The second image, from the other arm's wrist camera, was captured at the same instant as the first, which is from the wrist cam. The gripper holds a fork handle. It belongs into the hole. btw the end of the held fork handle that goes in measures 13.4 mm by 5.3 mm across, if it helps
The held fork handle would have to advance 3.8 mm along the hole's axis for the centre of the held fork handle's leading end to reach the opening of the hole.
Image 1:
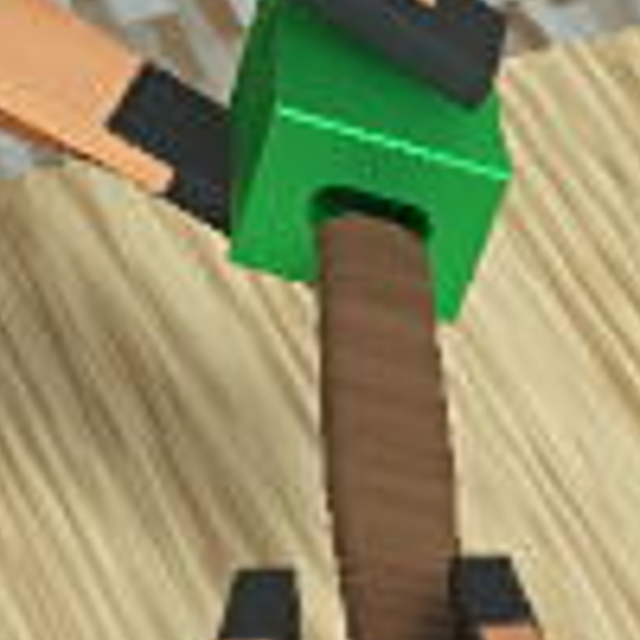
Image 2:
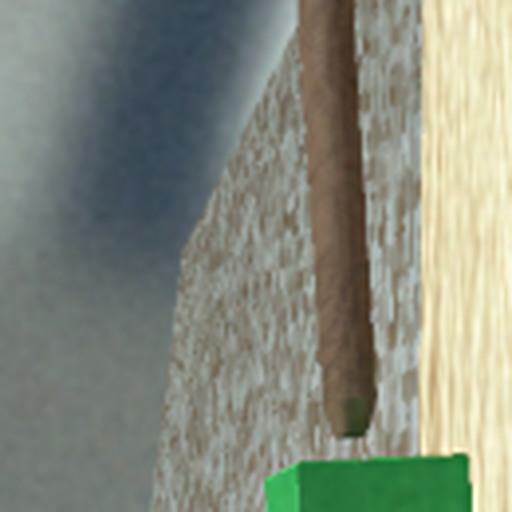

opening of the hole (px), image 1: [369, 222]
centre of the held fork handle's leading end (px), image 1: [371, 231]
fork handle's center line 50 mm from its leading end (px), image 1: [390, 478]
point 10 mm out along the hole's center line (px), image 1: [371, 263]
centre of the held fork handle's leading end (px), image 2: [351, 436]
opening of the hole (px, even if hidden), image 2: [359, 466]
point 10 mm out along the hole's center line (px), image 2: [353, 385]
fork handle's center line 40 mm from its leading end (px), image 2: [330, 106]
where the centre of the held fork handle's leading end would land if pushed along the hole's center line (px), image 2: [353, 466]
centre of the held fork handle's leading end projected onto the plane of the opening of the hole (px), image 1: [370, 216]
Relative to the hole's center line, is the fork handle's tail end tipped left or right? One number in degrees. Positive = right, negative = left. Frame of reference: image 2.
0
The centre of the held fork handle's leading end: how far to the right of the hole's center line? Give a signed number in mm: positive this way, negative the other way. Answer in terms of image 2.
-0.7
